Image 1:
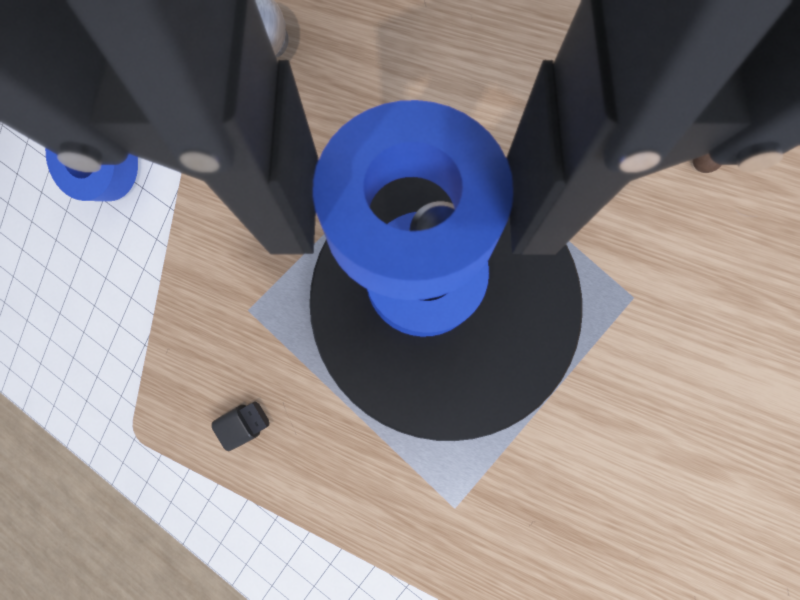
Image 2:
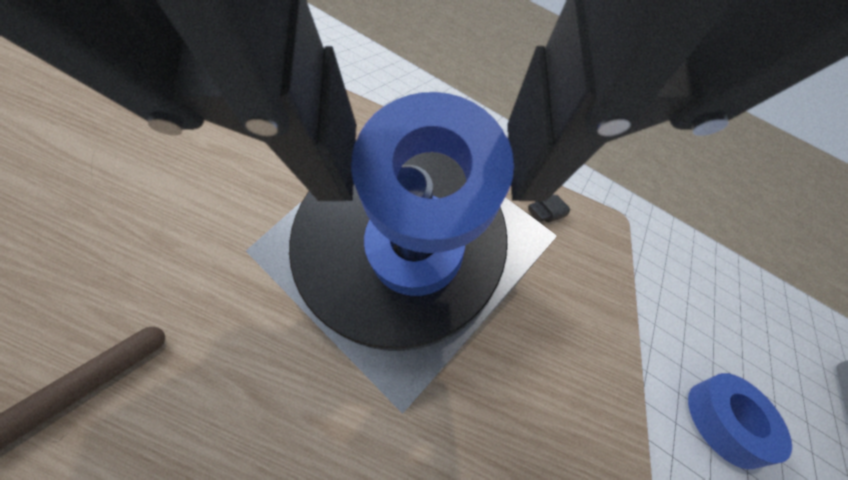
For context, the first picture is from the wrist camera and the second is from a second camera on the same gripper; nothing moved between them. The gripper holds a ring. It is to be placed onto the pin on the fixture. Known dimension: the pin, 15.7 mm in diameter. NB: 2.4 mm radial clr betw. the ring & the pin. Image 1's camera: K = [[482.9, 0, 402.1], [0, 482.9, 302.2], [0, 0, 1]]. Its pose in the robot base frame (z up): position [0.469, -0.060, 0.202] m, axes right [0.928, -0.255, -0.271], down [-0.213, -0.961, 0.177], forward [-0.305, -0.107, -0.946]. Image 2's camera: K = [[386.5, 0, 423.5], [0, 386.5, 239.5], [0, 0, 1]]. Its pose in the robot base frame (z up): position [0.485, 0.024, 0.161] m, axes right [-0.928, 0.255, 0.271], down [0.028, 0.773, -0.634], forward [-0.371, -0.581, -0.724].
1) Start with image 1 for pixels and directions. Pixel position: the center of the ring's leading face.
[411, 215]
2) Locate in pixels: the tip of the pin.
[442, 229]
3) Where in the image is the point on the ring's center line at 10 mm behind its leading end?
[412, 195]
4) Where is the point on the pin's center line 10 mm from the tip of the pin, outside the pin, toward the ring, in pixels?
[447, 216]
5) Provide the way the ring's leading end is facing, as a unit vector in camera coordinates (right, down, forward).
[0.00, 0.26, 0.96]
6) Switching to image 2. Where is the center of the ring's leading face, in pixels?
[431, 184]
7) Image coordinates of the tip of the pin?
[406, 184]
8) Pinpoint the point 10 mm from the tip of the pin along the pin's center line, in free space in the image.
[403, 166]
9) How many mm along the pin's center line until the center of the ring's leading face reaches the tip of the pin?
3.6 mm
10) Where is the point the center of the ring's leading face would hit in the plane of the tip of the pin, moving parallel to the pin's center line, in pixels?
[431, 190]
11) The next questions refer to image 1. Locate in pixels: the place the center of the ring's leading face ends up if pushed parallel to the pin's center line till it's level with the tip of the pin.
[410, 220]
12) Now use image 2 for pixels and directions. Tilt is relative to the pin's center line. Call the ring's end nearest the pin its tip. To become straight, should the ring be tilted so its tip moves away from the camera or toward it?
It should be tilted so its tip moves toward the camera.
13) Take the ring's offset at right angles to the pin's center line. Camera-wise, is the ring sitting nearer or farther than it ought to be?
nearer
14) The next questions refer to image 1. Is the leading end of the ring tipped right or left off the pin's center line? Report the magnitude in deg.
Right, 3 degrees
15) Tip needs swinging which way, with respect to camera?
Away from the camera.
